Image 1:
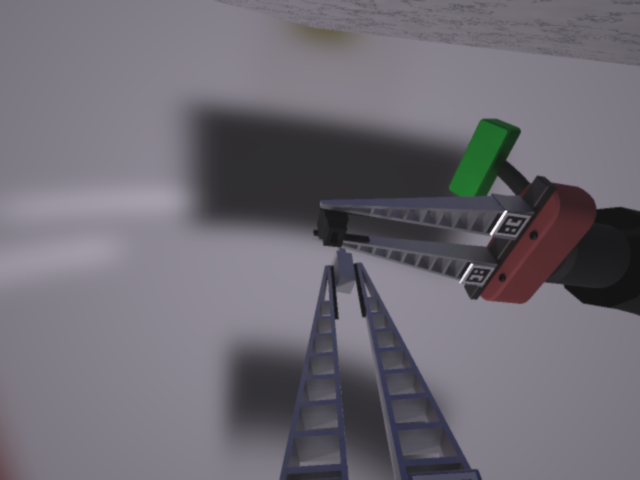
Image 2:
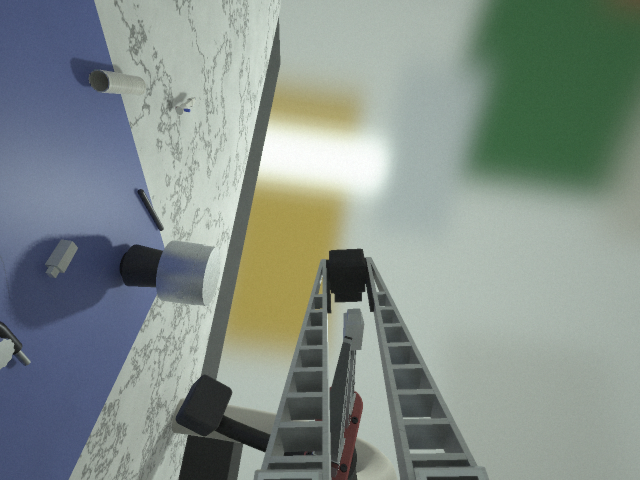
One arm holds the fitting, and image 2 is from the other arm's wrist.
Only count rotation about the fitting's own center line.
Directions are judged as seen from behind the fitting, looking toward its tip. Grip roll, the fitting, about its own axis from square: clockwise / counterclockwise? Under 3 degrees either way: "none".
clockwise
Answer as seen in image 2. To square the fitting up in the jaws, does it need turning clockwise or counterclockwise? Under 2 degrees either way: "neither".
clockwise
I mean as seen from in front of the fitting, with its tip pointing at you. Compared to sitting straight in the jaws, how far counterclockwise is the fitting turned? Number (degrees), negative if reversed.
21.2
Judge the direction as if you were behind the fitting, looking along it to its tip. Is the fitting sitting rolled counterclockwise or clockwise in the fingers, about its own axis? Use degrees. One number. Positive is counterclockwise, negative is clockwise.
-21.2
